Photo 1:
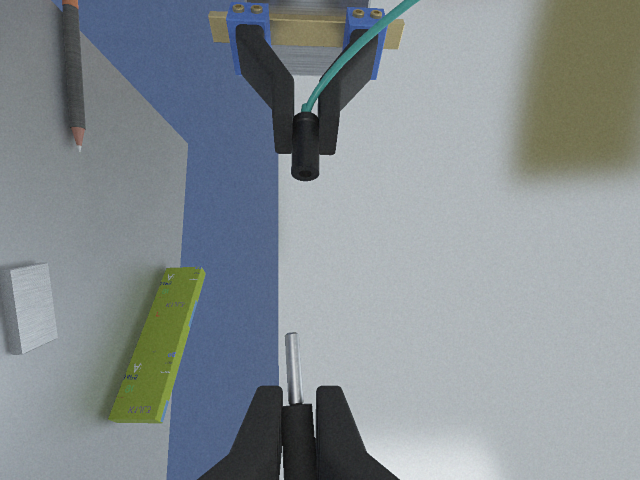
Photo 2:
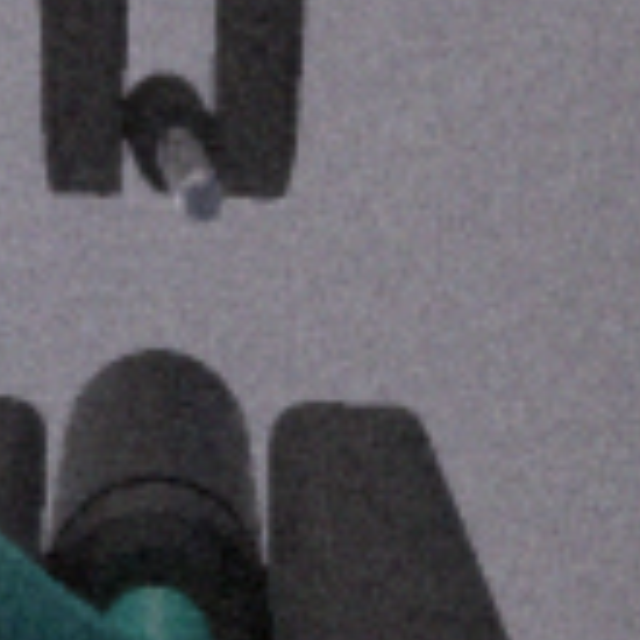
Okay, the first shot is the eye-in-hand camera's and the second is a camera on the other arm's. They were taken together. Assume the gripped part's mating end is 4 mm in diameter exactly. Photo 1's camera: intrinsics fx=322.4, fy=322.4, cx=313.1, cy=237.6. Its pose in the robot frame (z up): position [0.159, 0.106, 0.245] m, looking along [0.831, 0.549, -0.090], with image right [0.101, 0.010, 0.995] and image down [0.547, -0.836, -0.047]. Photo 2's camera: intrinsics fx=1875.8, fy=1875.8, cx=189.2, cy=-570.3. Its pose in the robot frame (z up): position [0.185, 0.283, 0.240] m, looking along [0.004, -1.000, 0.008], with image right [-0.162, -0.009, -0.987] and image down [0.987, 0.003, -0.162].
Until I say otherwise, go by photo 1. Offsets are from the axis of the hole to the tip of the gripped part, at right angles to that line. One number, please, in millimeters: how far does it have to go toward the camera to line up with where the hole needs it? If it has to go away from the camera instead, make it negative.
-2.0 mm
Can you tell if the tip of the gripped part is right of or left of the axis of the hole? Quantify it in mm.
3.3 mm left
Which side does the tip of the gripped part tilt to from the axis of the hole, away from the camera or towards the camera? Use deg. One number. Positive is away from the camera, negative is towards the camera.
2.5
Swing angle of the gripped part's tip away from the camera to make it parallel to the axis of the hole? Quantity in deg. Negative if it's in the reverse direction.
-2.5
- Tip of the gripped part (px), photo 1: (291, 333)
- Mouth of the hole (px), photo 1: (305, 173)
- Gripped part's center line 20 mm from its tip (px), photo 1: (296, 414)
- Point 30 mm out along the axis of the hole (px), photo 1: (304, 256)
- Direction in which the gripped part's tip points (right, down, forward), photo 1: [-0.09, -0.91, 0.41]
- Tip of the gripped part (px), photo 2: (199, 200)
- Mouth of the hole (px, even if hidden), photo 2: (156, 449)
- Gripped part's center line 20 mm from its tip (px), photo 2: (175, 144)
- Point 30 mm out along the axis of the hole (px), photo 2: (157, 301)
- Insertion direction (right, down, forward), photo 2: [0.01, -0.20, -0.98]
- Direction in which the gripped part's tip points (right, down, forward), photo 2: [0.10, -0.15, -0.98]
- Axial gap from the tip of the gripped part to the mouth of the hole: 53.3 mm
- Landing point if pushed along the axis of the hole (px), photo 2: (218, 409)
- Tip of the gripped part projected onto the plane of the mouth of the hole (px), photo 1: (295, 170)
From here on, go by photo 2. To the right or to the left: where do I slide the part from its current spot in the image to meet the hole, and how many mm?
To the left, 3.4 mm
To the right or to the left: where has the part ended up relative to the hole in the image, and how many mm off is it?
To the right, 3.4 mm
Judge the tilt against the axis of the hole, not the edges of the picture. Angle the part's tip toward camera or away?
toward
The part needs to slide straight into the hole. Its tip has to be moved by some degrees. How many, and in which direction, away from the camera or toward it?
2.8 degrees, toward the camera.
